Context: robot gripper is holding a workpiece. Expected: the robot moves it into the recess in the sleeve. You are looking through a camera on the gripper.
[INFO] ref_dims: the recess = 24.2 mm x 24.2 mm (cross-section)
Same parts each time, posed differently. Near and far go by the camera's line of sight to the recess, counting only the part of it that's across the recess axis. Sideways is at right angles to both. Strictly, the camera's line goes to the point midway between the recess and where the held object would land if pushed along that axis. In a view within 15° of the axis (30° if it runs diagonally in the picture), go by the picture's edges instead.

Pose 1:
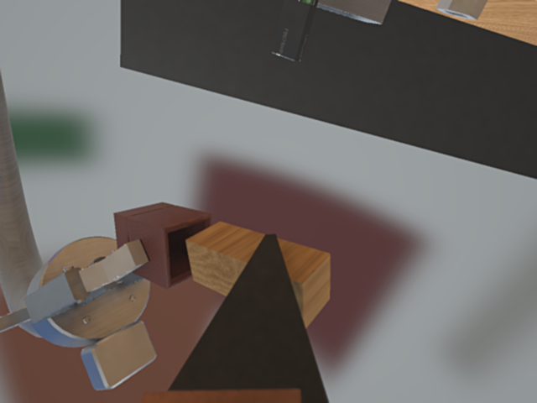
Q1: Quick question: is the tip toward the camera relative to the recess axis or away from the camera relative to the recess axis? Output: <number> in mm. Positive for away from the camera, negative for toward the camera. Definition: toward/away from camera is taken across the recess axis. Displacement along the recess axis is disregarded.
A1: 4.6

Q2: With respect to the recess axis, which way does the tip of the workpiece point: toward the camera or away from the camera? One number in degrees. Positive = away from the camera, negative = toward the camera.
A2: 1

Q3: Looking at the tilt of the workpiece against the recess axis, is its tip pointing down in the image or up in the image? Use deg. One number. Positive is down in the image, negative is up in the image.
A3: -2

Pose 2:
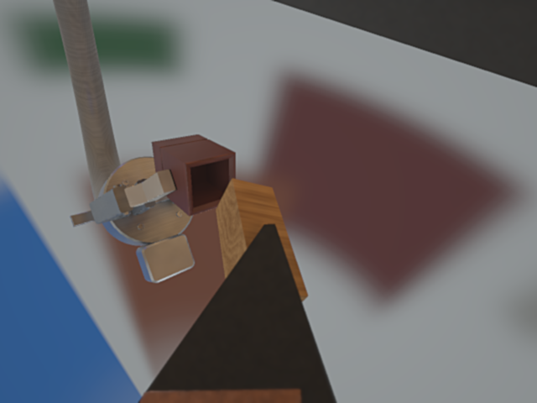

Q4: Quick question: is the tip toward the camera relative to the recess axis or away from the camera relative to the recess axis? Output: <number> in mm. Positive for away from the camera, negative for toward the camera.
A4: 7.1

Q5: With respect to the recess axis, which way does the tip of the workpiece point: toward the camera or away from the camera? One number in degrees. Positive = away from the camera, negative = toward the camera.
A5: 9

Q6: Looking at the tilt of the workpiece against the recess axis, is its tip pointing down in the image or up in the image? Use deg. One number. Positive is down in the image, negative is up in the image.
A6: -30
